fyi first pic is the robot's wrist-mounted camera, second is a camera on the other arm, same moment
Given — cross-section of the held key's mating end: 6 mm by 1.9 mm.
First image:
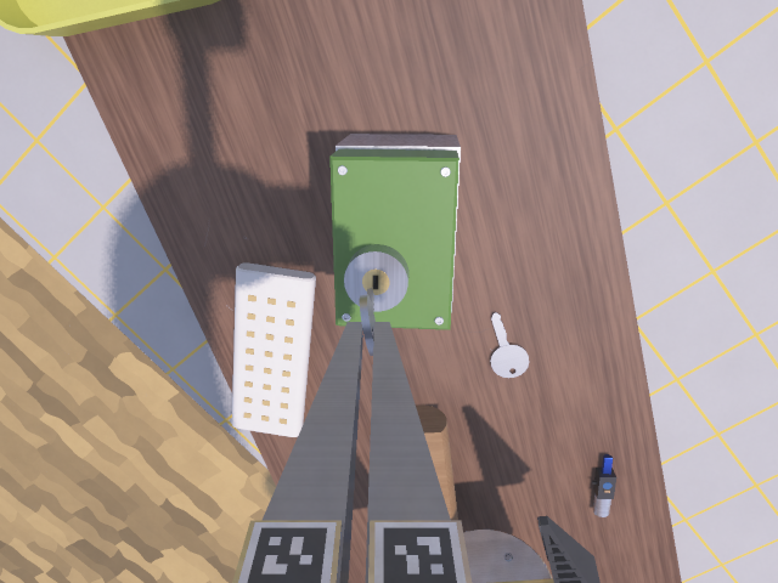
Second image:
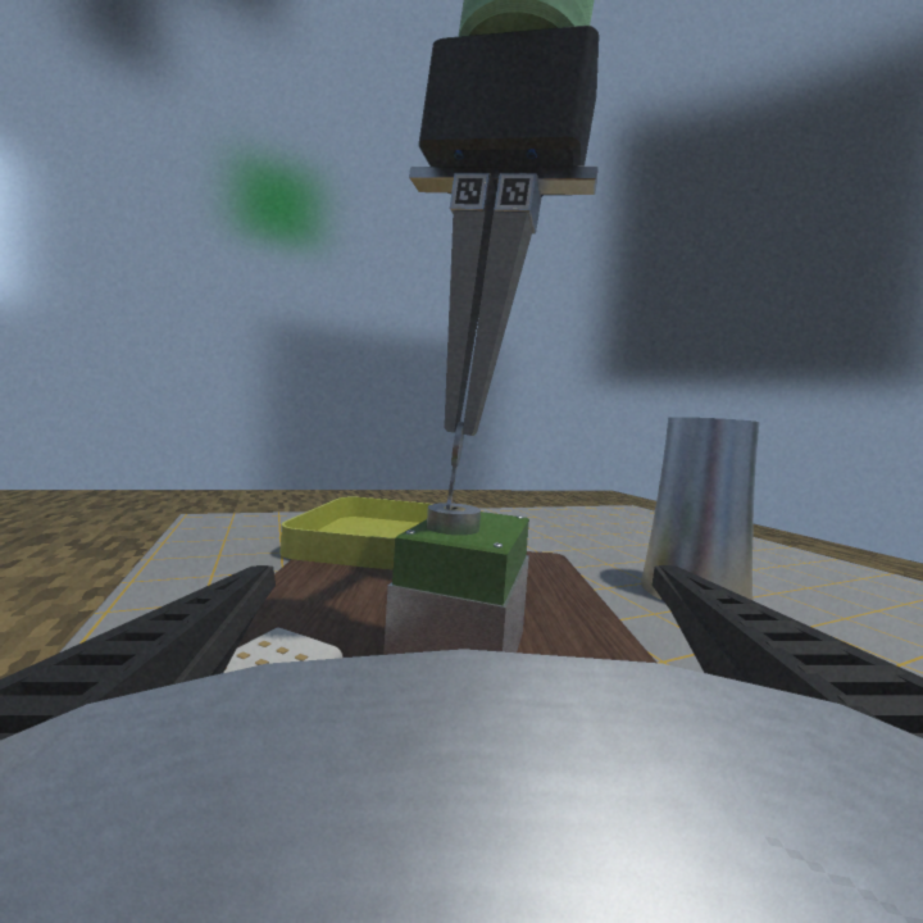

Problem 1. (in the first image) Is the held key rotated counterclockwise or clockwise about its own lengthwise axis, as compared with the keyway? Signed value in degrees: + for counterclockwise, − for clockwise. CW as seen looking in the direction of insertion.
11
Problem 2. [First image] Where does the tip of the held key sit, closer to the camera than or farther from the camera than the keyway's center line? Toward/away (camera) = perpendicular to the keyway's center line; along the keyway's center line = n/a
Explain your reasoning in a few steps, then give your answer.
The first image: leading end at [371, 291], keyway at [375, 282]
The second image: leading end at [448, 508], keyway at [454, 508]
Let g be the gap along the axis, d the offset away from the first image's camera, and s the offset to the right in the first image
s ≈ -0.9 mm
In the first image it looks 4.7 mm out along the axis: 0.37 g + 0.93 d = 4.7
In the second image it looks -0.5 mm out along the axis: 0.98 g - 0.17 d - 0.1 s = -0.5
Solving: g = 0.3 mm, d = 5.0 mm
=> Farther
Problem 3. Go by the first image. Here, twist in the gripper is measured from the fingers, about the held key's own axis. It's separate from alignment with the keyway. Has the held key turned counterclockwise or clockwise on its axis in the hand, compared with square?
Counterclockwise
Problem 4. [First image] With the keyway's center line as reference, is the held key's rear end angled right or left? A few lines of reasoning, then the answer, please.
Leading end at [371, 291]
30 mm back along its center line: [369, 320]
If it were straight, that would be at [362, 320]
The difference has a component of 6.5 px right
At about 2.57 px/mm, that's 6.5 / 2.57 = 2.5 mm
Its rear end leans asin(2.5 / 30) = 5° that way, so its leading end points left
=> Right
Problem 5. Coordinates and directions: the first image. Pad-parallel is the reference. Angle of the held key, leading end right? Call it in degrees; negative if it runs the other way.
0
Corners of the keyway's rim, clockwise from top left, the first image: [372, 274], [378, 274], [378, 289], [372, 289]
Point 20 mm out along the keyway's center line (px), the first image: [371, 299]
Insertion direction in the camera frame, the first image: [0.09, -0.38, 0.92]
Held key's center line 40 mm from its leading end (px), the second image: [460, 432]
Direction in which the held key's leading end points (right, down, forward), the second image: [-0.16, 0.98, 0.07]
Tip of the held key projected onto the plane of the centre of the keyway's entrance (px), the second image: [448, 509]
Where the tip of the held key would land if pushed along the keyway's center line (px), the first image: [371, 291]
